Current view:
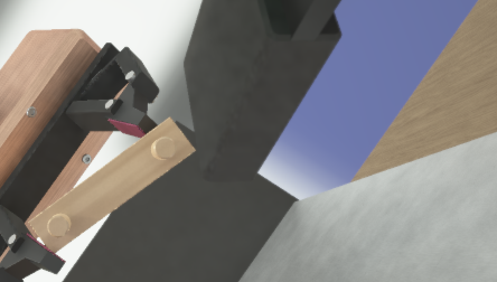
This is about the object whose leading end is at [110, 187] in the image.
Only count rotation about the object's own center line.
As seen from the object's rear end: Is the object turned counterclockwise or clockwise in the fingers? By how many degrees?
counterclockwise, 18 degrees
